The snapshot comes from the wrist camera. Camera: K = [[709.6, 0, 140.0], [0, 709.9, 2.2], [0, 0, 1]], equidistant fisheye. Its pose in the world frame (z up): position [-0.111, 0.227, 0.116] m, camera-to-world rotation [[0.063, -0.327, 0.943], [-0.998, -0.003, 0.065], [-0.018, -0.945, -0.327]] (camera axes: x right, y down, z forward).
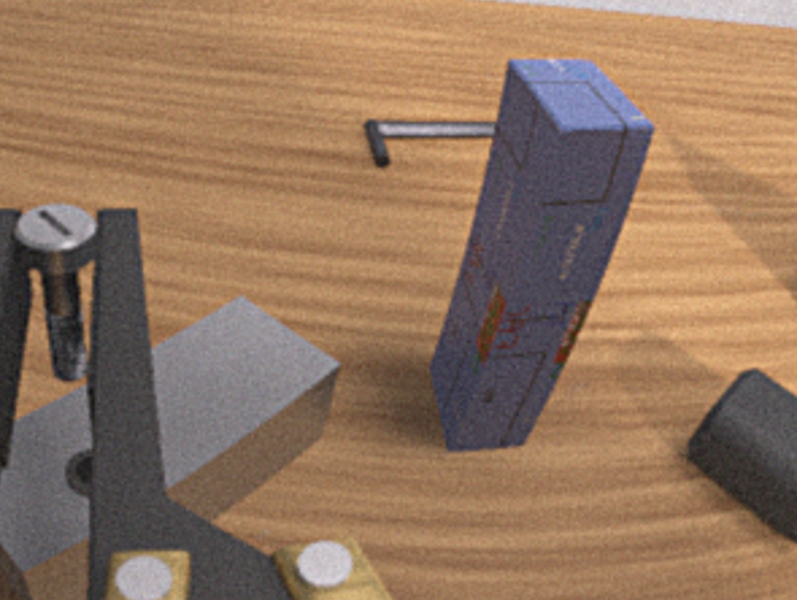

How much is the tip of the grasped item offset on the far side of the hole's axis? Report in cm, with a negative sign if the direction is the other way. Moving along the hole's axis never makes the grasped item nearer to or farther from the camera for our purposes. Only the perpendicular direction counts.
0.1
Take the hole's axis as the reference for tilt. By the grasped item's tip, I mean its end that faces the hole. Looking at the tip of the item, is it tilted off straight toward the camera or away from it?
Toward
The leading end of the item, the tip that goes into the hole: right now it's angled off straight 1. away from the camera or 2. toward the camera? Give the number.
2
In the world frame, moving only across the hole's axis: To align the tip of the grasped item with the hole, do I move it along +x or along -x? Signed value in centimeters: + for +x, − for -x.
-0.1
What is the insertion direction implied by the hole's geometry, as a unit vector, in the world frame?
[0.00, 0.00, -1.00]
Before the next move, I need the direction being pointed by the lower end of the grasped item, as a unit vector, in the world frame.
[-0.06, -0.01, -1.00]
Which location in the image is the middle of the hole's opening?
(93, 470)
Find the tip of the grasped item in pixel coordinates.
(70, 370)
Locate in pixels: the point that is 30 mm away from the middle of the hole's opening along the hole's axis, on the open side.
(81, 370)
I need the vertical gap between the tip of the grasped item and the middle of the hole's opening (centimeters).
2.9 cm
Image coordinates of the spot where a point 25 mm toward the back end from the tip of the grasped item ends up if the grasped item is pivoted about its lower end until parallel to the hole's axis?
(56, 255)
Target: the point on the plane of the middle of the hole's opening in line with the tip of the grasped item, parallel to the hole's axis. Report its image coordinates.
(82, 465)
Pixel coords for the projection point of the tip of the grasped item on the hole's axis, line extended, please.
(82, 376)
